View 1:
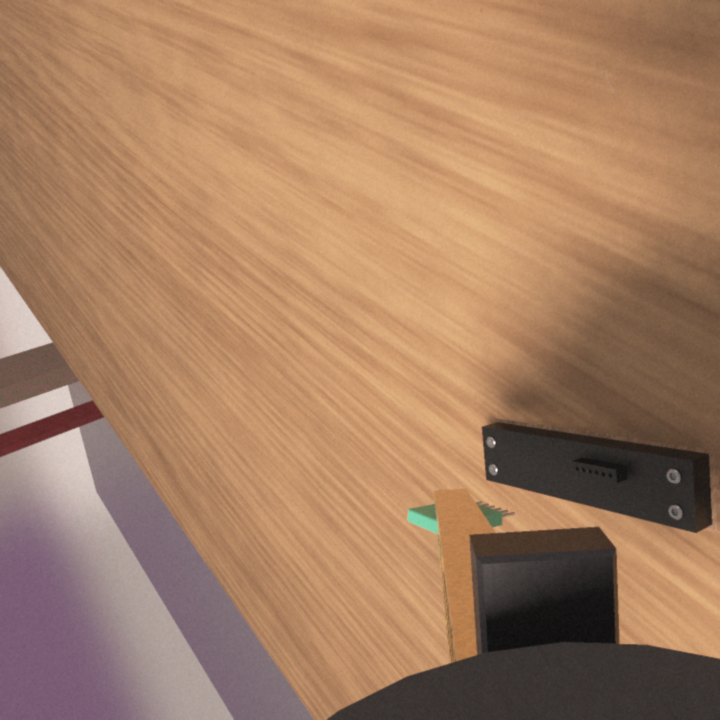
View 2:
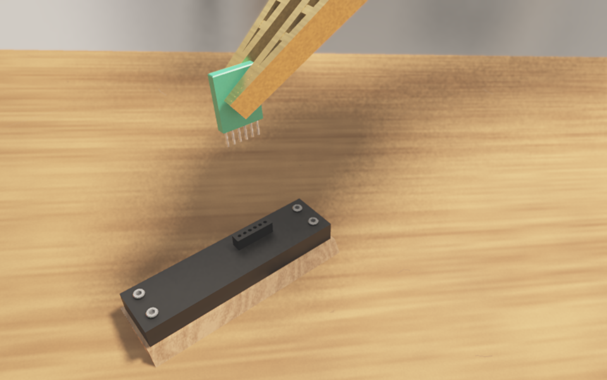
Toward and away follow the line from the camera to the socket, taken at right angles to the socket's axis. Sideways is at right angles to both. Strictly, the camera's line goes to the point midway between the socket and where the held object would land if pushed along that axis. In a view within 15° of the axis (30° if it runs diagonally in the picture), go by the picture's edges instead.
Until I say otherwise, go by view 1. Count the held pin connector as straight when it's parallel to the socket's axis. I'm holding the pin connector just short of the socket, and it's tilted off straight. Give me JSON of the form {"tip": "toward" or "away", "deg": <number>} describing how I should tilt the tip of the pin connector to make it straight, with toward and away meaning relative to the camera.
{"tip": "toward", "deg": 3}

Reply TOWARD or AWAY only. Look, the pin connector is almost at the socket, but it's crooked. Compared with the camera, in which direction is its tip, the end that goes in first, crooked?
AWAY

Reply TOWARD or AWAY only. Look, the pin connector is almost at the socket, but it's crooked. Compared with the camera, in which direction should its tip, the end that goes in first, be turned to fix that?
TOWARD

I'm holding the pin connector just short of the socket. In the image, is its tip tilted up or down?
Down
